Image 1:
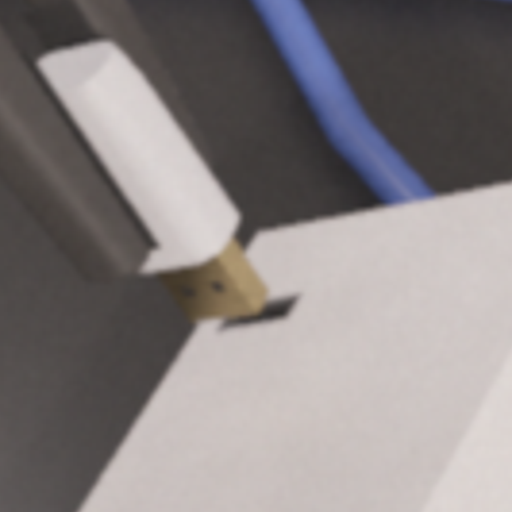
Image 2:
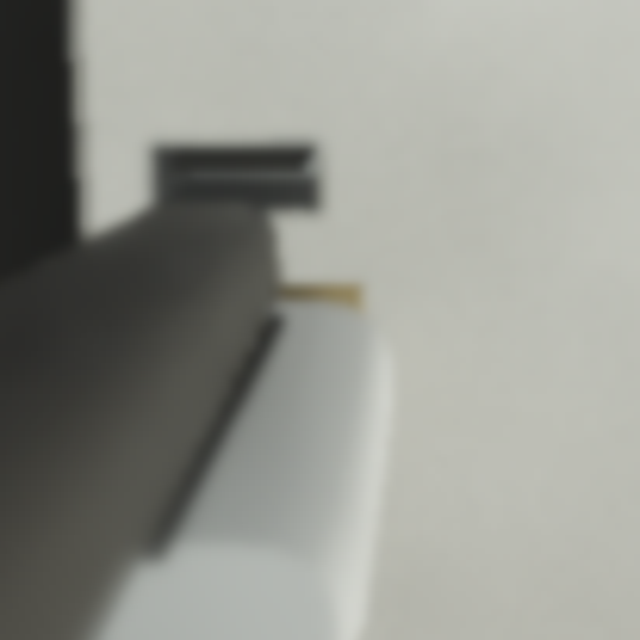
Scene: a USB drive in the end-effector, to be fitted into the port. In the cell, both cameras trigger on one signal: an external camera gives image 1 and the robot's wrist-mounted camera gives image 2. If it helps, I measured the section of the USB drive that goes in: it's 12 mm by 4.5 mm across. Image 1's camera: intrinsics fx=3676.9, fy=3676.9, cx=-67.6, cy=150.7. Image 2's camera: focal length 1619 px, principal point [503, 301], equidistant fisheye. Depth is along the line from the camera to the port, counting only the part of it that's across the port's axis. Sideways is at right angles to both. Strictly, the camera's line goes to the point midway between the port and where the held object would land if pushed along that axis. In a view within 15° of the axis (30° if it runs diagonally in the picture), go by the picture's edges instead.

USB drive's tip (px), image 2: [279, 312]
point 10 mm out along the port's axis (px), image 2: [210, 211]
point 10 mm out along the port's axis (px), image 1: [222, 258]
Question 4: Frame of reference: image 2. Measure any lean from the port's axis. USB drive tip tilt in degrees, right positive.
-2
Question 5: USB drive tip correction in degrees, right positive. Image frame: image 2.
2
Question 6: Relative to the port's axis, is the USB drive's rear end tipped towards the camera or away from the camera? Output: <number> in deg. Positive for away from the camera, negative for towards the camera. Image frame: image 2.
+1
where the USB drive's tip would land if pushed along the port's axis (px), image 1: [257, 346]
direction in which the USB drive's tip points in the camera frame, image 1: [0.54, 0.74, 0.40]
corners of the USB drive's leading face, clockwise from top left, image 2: [191, 281], [364, 281], [366, 342], [195, 342]
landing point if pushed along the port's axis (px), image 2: [292, 283]
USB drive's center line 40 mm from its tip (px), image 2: [180, 602]
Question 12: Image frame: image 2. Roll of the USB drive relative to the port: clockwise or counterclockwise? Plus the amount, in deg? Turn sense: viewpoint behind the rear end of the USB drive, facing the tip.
0°
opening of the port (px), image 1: [259, 312]
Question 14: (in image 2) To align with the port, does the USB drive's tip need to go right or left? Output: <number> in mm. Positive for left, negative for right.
+7
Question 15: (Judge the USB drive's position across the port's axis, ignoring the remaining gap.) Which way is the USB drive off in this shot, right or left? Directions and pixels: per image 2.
It's off to the right.
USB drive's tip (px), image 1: [231, 308]
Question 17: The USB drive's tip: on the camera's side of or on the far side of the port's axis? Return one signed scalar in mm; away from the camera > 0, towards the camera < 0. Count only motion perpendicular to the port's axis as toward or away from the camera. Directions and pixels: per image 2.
+5
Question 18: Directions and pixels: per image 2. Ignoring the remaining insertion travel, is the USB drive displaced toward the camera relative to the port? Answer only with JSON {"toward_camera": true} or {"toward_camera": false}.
{"toward_camera": false}
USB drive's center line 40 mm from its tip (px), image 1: [76, 88]
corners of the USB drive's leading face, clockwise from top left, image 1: [204, 302], [271, 291], [258, 314], [190, 324]
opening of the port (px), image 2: [235, 178]
